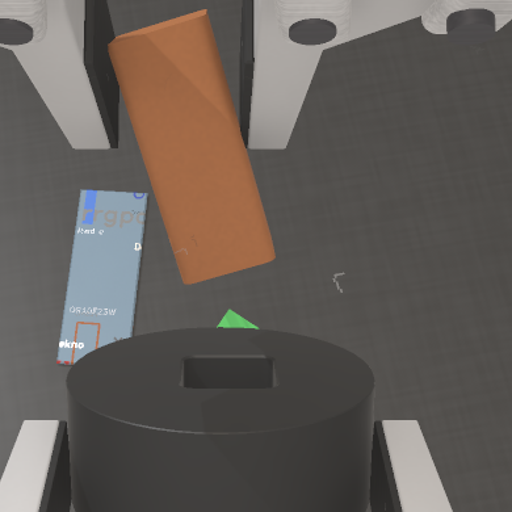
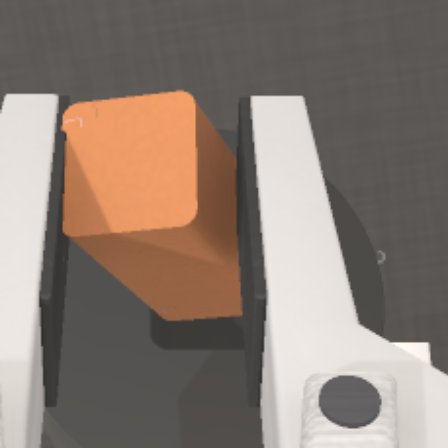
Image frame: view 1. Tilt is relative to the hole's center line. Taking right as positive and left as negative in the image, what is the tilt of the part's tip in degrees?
16°
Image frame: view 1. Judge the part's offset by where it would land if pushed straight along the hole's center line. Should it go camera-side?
No.
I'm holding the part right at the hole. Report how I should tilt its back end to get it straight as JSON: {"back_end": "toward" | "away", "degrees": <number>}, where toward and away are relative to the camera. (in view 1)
{"back_end": "away", "degrees": 4}
